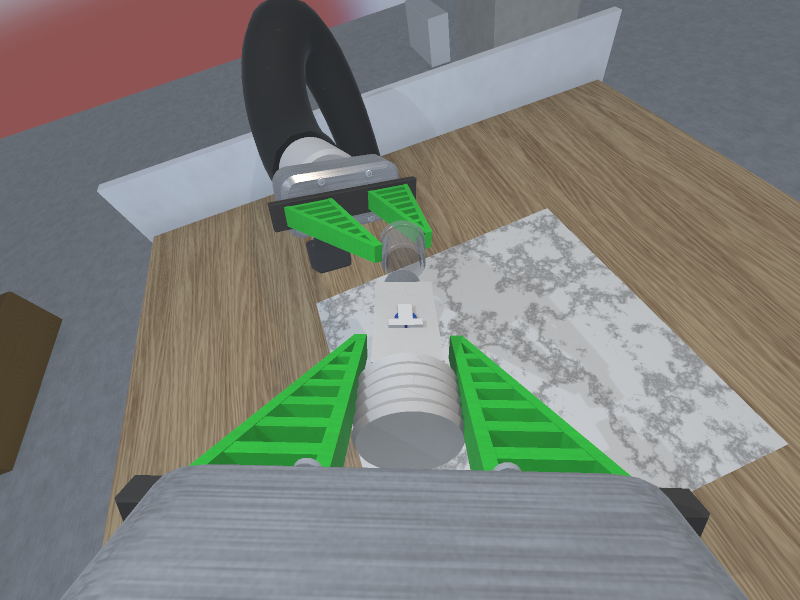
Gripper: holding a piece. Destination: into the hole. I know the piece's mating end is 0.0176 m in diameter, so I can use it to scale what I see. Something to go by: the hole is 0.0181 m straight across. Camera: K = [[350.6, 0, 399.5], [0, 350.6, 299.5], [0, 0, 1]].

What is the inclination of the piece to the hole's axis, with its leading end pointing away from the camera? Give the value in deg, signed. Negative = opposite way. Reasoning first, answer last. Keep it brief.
Leading end at (402, 284)
50 mm back along its center line: (405, 361)
If it were straight, that would be at (405, 361)
The difference has a component of 0.0 px further from the camera
At about 1.9 px/mm, that's 0.0 / 1.9 = 0.0 mm
Its tail end leans asin(0.0 / 50) = 0° that way
Answer: 0
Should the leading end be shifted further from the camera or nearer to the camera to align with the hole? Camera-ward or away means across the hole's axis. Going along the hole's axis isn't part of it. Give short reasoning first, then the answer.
Leading end at (402, 284), hole at (403, 263)
Gap along the axis ≈ 12.0 mm
Pushed straight in, it lands at (401, 271)
Its miss has a component of 7.9 px further from the camera
Scale that way ≈ 1.7 px/mm
Offset = 7.9 / 1.7 = 4.6 mm
Answer: Nearer
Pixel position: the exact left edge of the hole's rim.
(385, 264)
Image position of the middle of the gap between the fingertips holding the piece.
(408, 346)
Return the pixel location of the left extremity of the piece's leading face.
(384, 285)
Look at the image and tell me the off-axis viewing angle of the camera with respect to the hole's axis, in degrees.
31°
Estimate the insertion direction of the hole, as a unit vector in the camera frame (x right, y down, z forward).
[-0.02, -0.60, 0.80]
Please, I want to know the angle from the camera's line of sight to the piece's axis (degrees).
34°
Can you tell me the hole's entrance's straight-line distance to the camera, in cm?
17.7 cm
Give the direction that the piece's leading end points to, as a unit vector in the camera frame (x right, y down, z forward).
[-0.02, -0.60, 0.80]
